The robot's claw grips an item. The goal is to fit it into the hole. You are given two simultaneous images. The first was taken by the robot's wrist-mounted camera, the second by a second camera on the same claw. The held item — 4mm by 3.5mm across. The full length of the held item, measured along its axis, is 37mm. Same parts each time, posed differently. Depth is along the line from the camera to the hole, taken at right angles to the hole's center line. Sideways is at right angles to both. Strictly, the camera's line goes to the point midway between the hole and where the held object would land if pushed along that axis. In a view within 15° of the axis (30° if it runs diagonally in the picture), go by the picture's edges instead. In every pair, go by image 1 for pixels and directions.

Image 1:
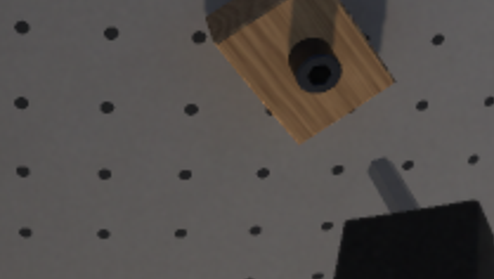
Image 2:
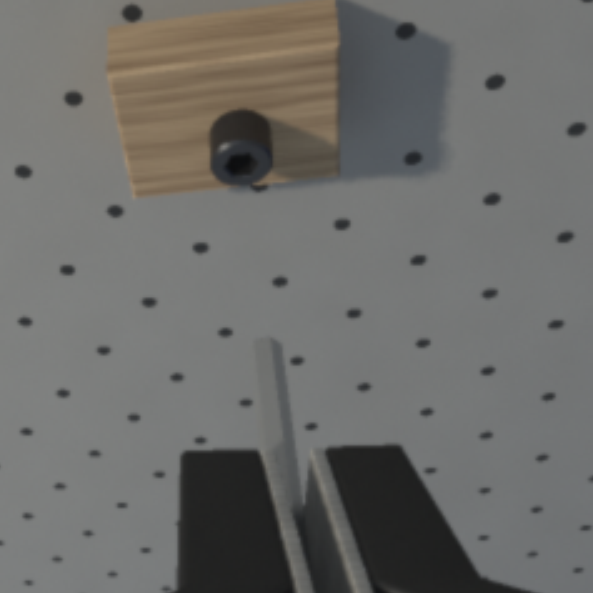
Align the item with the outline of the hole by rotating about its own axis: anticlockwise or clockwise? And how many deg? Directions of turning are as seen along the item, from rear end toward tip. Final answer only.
9 deg clockwise
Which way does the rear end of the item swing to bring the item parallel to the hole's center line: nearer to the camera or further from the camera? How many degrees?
3 deg further
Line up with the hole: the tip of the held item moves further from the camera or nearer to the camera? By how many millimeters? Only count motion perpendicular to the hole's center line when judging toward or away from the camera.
1.9 mm further
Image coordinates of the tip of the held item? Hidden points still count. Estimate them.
(379, 166)
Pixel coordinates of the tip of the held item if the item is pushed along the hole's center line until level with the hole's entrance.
(321, 64)

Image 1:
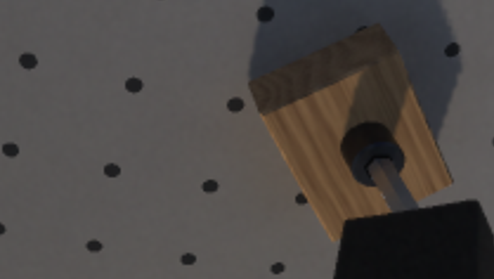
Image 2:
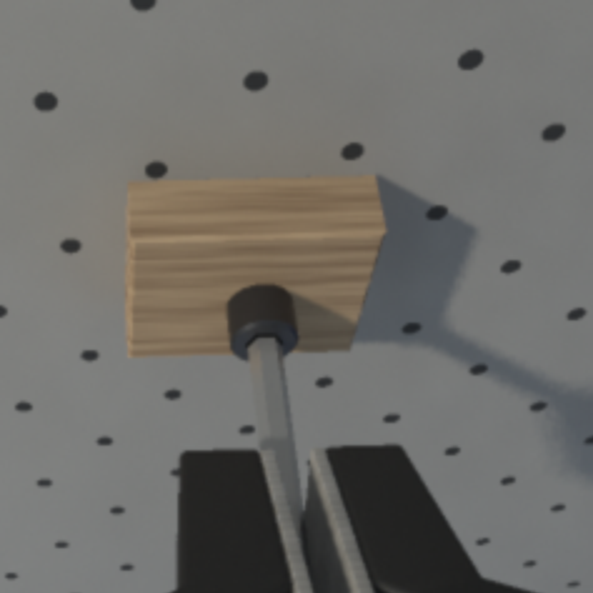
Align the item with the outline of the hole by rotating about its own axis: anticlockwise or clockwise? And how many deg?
0 deg
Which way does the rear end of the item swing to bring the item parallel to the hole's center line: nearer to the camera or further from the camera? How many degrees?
0 deg
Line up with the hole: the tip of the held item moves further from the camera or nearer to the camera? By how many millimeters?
0.0 mm
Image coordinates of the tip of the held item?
(379, 166)
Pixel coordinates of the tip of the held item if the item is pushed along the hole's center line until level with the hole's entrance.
(379, 166)

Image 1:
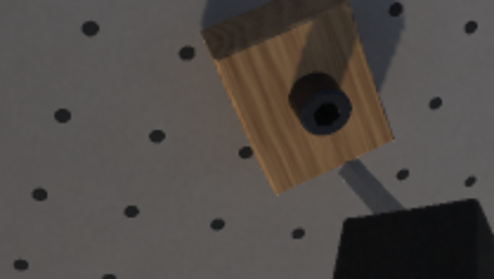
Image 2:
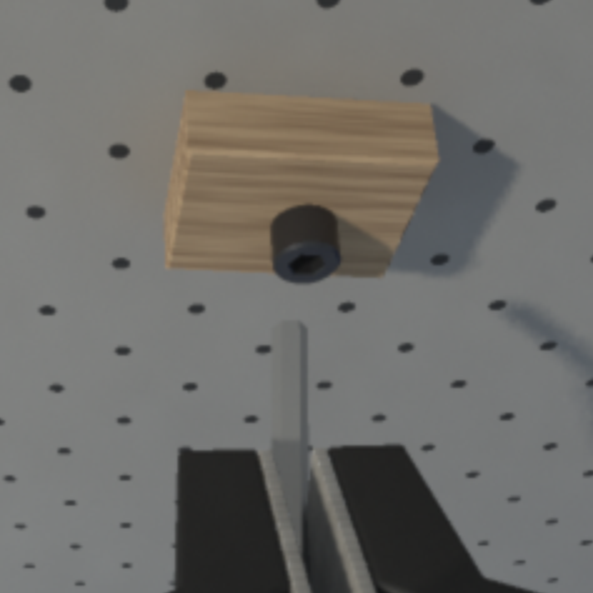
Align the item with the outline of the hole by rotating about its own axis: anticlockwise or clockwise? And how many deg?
9 deg clockwise
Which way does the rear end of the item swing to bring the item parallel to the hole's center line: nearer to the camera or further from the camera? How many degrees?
3 deg nearer
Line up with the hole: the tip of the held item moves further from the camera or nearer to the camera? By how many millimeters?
2.7 mm nearer
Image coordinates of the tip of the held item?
(350, 169)
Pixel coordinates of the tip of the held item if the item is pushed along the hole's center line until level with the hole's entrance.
(325, 132)
